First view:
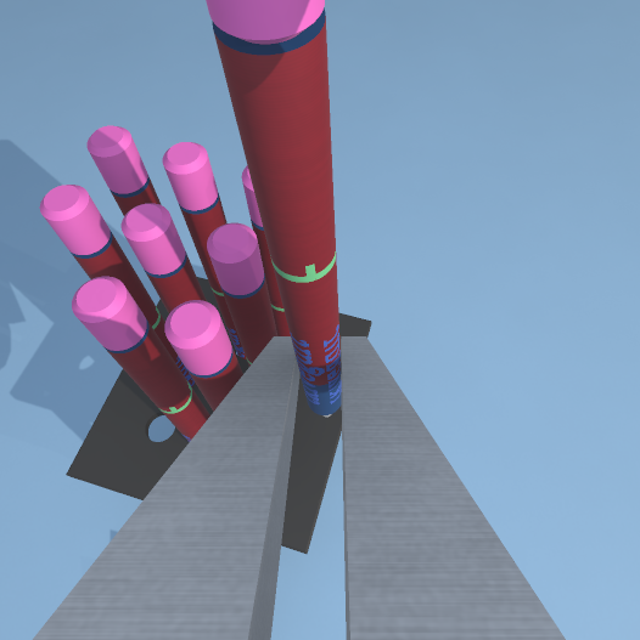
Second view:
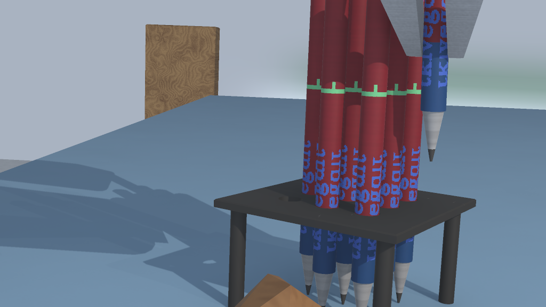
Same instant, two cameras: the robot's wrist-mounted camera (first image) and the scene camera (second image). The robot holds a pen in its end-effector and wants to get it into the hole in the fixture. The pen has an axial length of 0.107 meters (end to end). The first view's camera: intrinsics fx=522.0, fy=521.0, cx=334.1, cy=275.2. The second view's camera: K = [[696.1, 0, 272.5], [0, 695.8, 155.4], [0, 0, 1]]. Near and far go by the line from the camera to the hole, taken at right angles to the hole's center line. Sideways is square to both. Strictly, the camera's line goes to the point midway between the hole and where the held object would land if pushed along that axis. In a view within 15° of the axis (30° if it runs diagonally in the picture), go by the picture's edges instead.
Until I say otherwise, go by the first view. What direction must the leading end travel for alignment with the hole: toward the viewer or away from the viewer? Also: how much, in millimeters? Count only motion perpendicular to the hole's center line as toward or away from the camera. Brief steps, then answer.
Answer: The first view: leading end at [327, 416], hole at [160, 426]
The second view: leading end at [431, 161], hole at [290, 198]
Let g be the gap along the axis, d the offset away from the first view's camera, and s the offset to the right in the first view
s ≈ 34.7 mm
In the first view it looks -24.3 mm out along the axis: 0.4 g + 0.87 d - 0.27 s = -24.3
In the second view it looks 12.5 mm out along the axis: 0.98 g + 0.2 d + 0.05 s = 12.5
Solving: g = 16.0 mm, d = -24.5 mm
Answer: away, 24.5 mm
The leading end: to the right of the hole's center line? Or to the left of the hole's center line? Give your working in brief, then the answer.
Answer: Leading end at [327, 416], hole at [160, 426]
Gap along the axis ≈ 15.9 mm
Pushed straight in, it lands at [328, 436]
Its miss has a component of 144.4 px to the right
Scale that way ≈ 4.16 px/mm
Offset = 144.4 / 4.16 = 34.7 mm
Answer: right
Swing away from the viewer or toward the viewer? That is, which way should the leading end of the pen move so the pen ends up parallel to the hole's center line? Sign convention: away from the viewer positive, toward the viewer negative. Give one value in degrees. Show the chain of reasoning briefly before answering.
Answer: If it were straight, the pen would be seen about 17° from end-on
It's seen about 15° from end-on
Its rear end leans 17 - 15 = 2° toward the viewer, so its leading end points away from the viewer
Answer: -2
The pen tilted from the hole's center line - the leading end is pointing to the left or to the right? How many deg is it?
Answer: right, 3°
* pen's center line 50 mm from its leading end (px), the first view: [314, 324]
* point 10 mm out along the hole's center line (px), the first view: [148, 414]
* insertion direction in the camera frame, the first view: [0.00, 0.53, 0.85]
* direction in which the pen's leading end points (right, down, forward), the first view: [0.03, 0.49, 0.87]
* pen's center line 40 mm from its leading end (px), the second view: [436, 18]
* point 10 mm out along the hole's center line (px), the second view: [291, 167]
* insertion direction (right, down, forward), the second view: [-0.04, 0.99, 0.15]
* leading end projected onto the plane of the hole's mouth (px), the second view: [427, 215]
